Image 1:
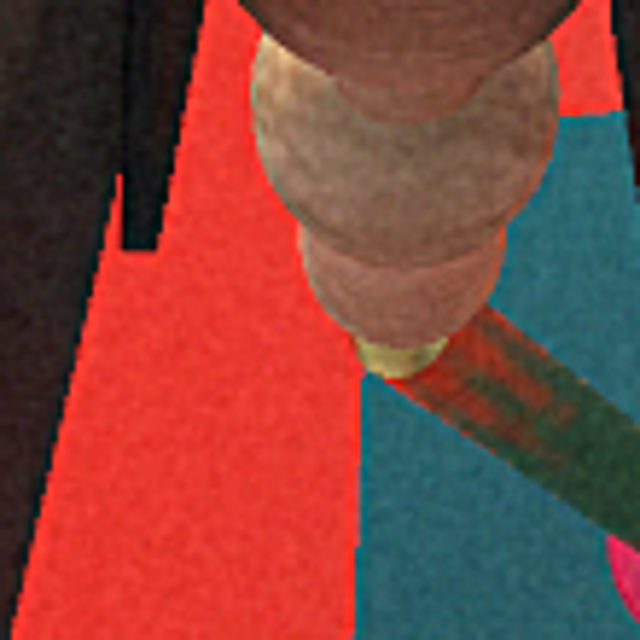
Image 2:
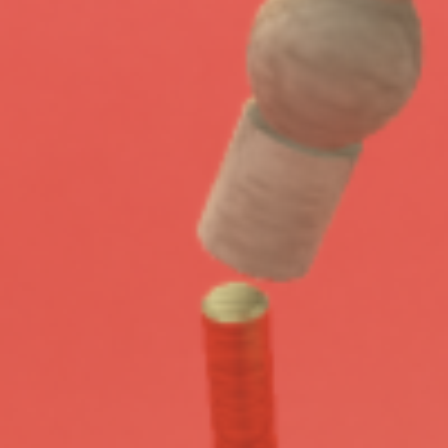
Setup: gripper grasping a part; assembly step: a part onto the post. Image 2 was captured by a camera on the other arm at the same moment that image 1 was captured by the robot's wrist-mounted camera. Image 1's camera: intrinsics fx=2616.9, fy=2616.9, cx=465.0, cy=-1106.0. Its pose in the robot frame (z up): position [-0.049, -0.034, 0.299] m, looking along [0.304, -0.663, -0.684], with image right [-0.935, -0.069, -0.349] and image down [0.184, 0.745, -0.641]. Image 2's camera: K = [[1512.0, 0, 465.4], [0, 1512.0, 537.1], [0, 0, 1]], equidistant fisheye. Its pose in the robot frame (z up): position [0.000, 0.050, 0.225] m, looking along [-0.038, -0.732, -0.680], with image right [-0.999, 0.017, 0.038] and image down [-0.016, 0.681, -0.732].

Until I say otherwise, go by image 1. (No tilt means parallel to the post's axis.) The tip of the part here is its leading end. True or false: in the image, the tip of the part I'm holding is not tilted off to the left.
False

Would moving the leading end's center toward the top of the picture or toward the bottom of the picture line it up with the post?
down

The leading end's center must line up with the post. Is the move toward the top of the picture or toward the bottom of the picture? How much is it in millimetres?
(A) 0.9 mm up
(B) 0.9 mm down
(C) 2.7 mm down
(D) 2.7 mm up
C

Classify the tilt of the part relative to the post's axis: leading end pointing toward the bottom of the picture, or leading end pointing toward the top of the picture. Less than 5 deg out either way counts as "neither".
neither

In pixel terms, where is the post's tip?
(395, 310)

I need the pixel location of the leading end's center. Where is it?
(402, 237)

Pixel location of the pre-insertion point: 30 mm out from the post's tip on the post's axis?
(179, 150)

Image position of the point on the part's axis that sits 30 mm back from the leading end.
(407, 34)

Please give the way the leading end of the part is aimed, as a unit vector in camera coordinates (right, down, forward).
[-0.02, 0.70, 0.71]

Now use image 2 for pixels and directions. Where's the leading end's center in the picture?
(254, 248)

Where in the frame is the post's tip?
(234, 297)

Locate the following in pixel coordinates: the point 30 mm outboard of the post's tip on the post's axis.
(219, 17)

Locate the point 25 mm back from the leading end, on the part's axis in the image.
(346, 26)

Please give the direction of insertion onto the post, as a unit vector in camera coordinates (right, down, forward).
[-0.04, 0.73, 0.68]

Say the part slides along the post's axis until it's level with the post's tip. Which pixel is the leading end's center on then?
(255, 282)

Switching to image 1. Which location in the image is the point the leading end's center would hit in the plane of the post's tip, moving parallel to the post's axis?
(427, 257)

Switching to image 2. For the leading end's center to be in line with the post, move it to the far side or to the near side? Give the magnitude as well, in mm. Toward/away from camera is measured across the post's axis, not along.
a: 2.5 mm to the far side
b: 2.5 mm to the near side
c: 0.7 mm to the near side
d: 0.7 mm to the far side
b

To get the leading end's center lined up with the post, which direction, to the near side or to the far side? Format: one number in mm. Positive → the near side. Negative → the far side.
2.5

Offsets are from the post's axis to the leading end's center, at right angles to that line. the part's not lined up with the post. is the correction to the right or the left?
to the left

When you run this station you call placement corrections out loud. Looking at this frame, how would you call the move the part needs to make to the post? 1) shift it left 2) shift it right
1
